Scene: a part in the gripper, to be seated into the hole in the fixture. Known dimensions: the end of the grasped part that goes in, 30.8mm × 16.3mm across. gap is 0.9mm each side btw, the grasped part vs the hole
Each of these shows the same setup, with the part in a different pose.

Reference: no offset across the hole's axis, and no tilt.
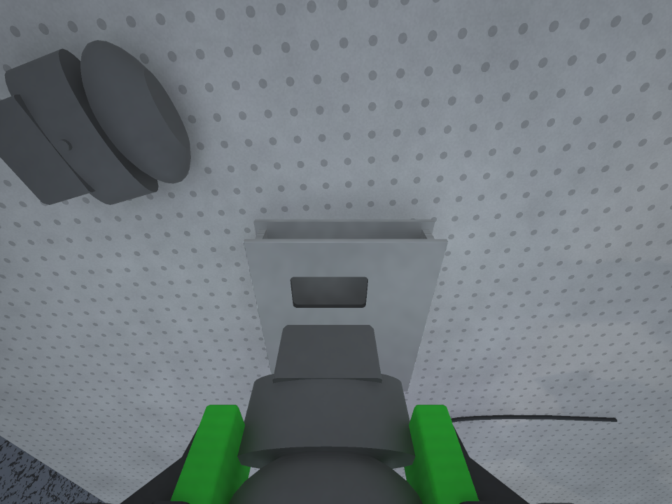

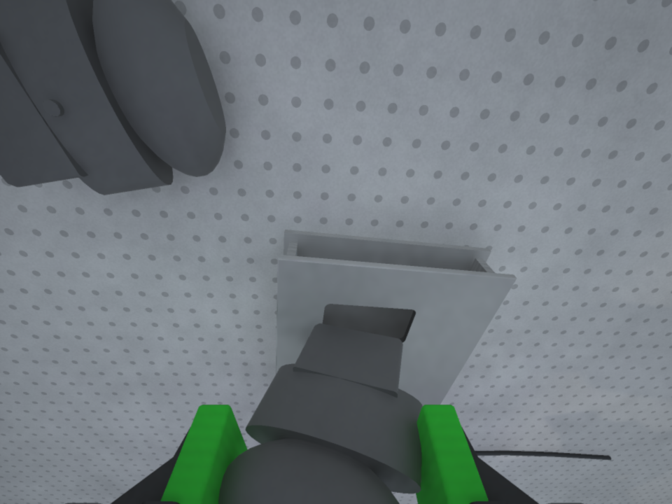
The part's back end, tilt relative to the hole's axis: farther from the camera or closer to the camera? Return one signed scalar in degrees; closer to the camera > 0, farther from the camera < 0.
+7
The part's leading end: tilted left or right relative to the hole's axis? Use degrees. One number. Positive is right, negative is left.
+18
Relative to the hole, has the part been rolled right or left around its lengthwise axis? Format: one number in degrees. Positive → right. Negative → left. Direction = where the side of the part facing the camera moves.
-10
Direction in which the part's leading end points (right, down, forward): [0.30, -0.45, 0.84]

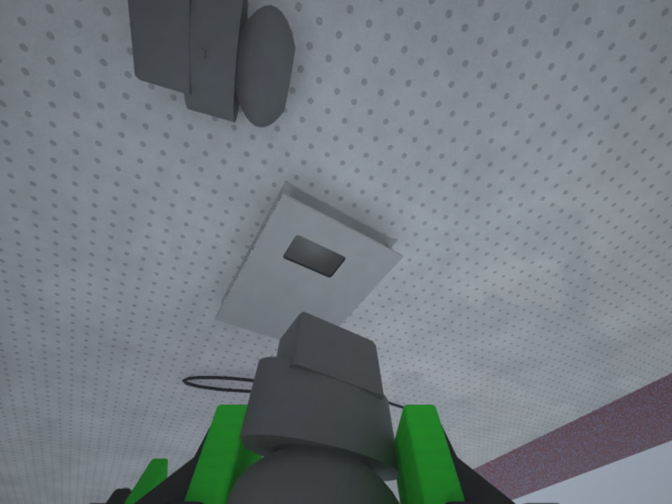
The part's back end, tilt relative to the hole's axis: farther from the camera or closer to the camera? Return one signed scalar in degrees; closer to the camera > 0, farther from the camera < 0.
+2
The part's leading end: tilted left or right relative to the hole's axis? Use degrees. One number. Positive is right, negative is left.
+4
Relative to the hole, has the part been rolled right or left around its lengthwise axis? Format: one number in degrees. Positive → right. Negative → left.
0
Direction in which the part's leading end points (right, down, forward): [0.00, -0.54, 0.84]

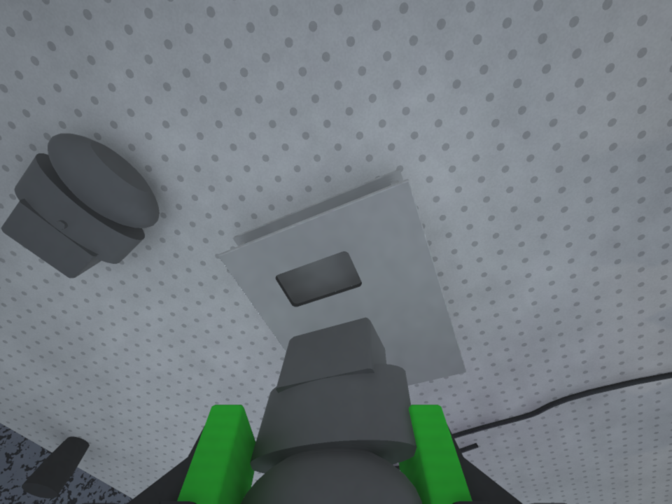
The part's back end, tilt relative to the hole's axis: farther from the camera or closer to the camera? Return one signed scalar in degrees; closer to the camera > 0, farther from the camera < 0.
-3
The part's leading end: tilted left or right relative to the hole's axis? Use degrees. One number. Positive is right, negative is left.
+2
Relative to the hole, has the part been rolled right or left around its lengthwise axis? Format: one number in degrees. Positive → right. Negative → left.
-1
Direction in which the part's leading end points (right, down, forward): [0.08, -0.51, 0.86]

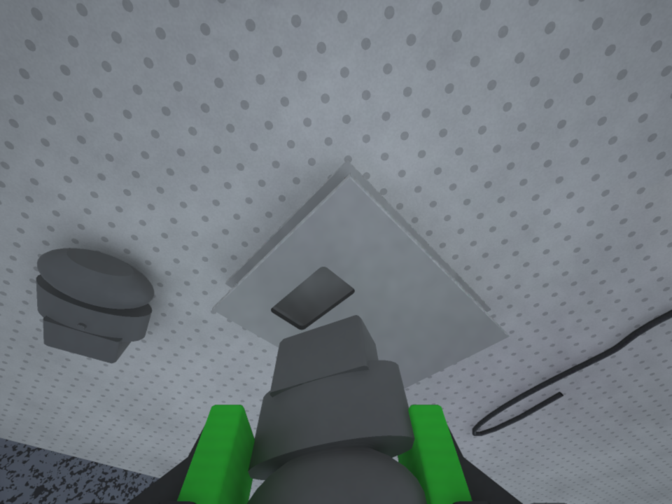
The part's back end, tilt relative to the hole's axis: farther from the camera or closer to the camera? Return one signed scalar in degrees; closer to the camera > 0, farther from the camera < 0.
+2
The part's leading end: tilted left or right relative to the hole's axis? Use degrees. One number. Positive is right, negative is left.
-1
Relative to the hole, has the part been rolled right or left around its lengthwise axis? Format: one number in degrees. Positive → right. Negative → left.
+21
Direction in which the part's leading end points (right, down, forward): [-0.01, -0.52, 0.85]

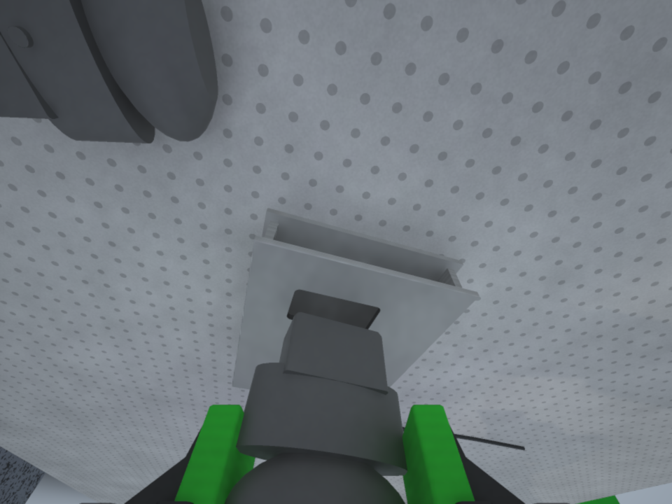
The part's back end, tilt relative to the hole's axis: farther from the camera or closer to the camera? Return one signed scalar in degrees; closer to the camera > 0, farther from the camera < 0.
0
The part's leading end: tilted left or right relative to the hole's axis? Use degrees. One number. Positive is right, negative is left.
0
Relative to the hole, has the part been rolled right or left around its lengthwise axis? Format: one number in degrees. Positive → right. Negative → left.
+3
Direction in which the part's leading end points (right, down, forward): [0.04, -0.63, 0.78]

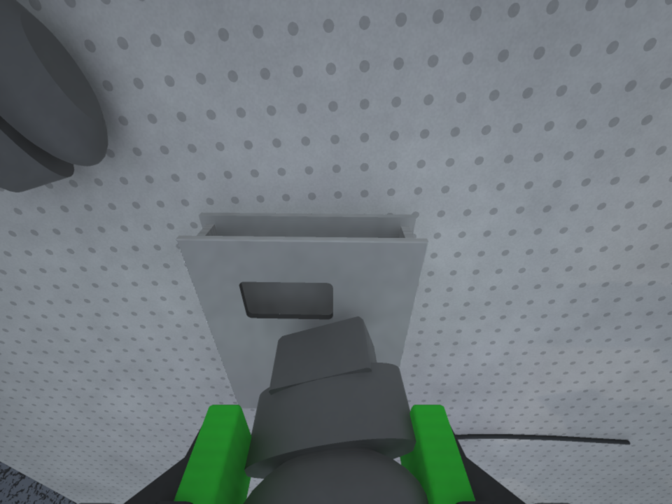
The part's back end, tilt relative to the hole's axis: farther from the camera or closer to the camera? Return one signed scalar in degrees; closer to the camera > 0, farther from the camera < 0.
+2
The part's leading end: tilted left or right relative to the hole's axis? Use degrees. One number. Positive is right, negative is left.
-2
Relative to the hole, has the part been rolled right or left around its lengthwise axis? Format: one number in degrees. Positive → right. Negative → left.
-19
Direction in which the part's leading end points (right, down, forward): [-0.02, -0.53, 0.85]

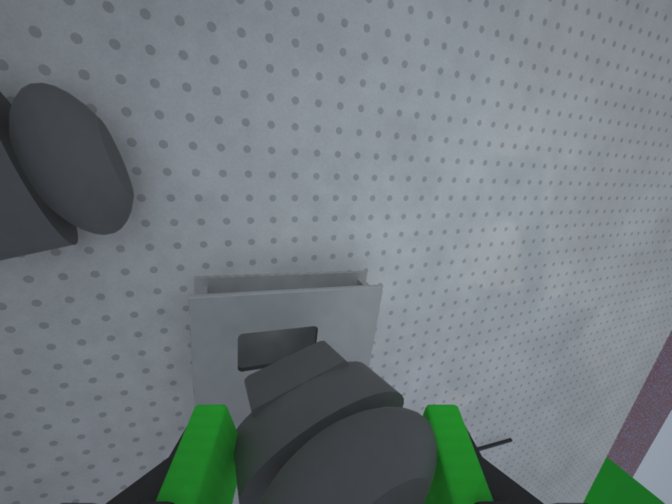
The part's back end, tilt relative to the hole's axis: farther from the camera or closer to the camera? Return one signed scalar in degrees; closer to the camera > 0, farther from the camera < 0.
+14
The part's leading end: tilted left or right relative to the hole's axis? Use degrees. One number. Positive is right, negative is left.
-8
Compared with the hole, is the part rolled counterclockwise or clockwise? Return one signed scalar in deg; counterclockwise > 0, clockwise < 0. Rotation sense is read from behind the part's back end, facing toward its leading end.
+17
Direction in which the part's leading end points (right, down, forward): [-0.41, -0.04, 0.91]
